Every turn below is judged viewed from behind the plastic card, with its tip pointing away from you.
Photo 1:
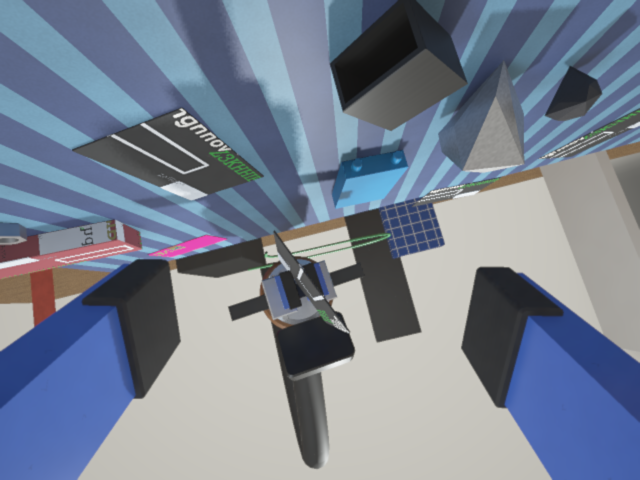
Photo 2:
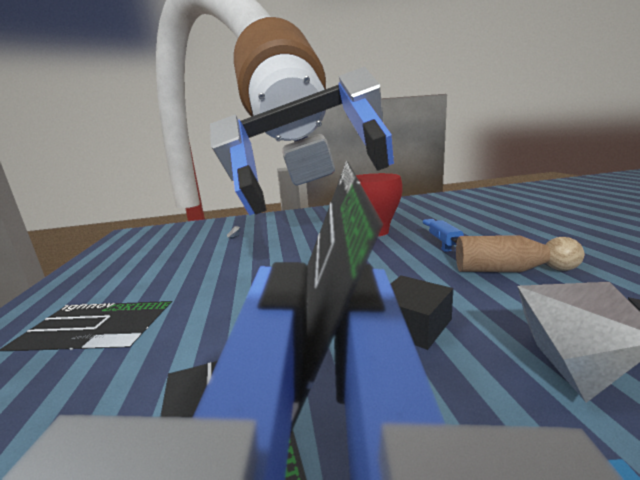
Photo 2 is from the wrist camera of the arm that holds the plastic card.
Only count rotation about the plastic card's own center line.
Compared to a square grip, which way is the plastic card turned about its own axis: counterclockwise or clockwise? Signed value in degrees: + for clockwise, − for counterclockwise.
19
